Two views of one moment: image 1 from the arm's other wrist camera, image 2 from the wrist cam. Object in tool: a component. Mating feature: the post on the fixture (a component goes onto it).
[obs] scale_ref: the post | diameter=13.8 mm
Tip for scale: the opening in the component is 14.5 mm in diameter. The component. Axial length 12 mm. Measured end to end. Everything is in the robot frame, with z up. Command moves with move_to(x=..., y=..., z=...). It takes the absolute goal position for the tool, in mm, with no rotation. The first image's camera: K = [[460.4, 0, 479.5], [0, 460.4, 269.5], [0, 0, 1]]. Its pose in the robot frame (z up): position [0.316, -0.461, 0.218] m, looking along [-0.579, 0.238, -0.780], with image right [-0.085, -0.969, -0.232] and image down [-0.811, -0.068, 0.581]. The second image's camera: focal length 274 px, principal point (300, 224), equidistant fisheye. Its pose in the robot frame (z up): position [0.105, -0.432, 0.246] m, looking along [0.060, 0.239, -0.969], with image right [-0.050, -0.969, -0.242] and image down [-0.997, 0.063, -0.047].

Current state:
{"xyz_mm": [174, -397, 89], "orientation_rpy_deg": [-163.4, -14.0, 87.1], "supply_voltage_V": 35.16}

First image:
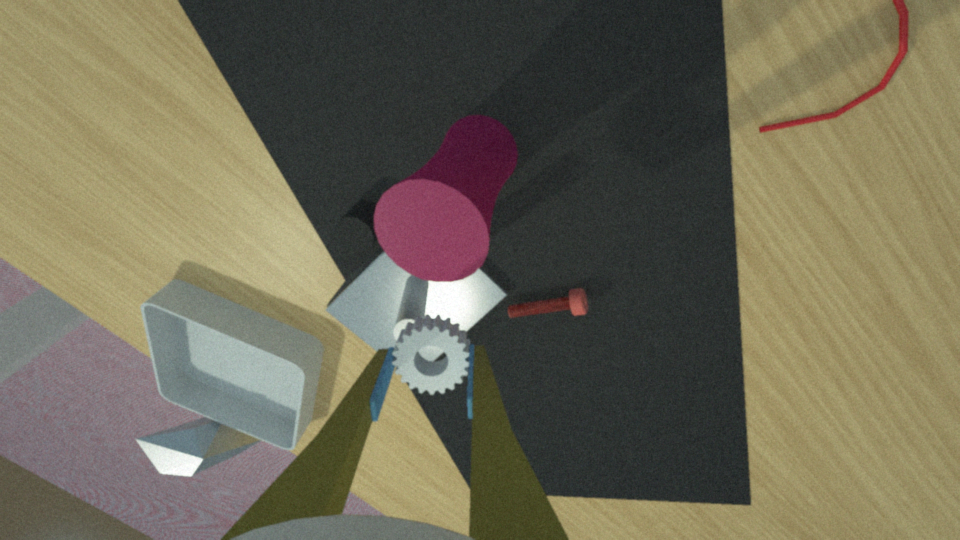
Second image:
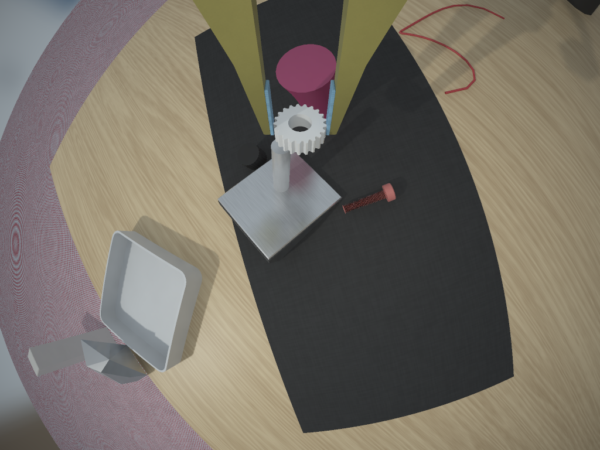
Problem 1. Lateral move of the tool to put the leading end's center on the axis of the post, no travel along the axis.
move_to(x=175, y=-385, z=93)
